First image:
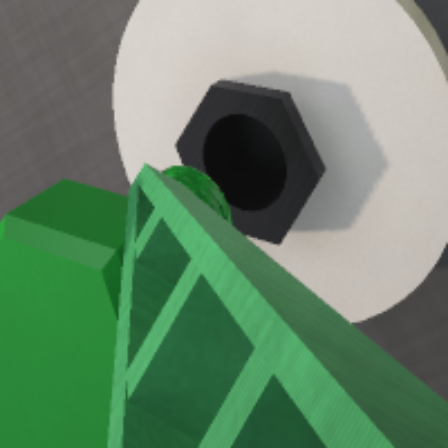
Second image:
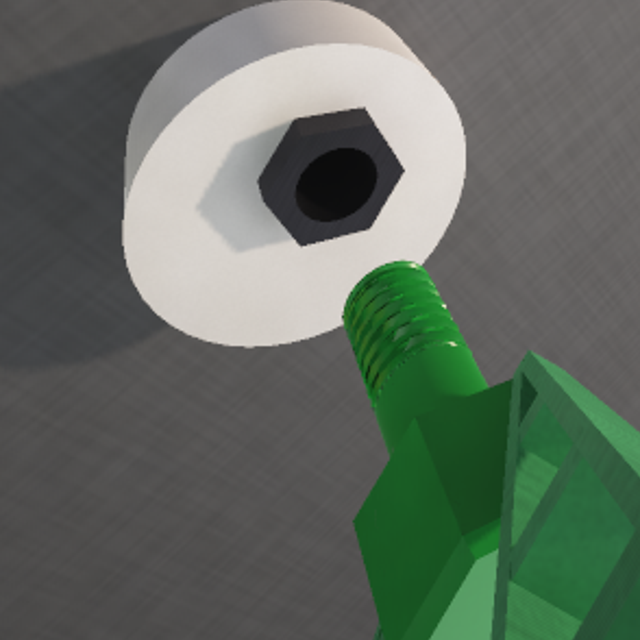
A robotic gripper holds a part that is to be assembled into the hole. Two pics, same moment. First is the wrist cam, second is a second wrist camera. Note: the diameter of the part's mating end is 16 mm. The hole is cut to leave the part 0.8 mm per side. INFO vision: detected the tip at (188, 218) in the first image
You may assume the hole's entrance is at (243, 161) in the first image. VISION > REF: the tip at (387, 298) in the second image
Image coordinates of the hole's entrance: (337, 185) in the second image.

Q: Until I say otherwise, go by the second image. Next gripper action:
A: It's lined up and straight, so guide it straight in.
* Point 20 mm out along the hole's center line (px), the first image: (213, 192)
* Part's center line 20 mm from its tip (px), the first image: (139, 268)
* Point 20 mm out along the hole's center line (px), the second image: (364, 246)
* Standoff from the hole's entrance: 33 mm
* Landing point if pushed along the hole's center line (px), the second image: (337, 185)
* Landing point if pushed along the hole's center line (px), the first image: (243, 161)
